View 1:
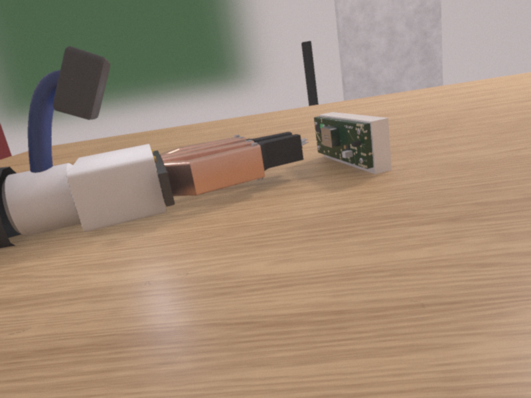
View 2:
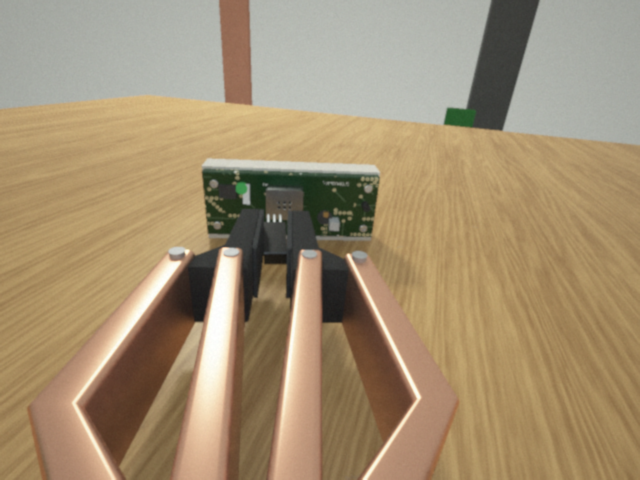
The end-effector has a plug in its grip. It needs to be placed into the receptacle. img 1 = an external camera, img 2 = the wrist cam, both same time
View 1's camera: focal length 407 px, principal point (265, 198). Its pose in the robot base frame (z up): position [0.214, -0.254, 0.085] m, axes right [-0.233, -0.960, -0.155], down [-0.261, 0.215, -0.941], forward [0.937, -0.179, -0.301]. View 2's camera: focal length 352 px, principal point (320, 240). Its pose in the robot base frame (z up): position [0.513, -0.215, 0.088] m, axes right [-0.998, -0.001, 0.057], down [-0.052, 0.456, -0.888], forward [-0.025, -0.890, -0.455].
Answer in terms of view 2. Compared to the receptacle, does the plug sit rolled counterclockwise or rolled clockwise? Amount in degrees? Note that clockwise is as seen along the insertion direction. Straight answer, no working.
clockwise, 1°
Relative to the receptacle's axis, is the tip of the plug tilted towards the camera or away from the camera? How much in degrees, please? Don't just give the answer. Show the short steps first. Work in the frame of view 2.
If it were straight, the plug would be seen about 24° from end-on
It's seen about 36° from end-on
Its tail end leans 36 - 24 = 12° away from the camera, so its tip points towards the camera
=> towards, 12°
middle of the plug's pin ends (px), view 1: (306, 140)
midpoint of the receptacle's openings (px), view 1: (326, 137)
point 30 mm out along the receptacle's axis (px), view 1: (292, 144)
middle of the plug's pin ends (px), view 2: (274, 217)
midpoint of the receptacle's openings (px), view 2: (284, 205)
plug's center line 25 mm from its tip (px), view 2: (275, 256)
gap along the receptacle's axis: 16.0 mm
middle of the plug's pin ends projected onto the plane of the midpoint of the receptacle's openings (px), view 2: (275, 204)
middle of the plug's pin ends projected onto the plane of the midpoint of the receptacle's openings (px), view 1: (324, 136)
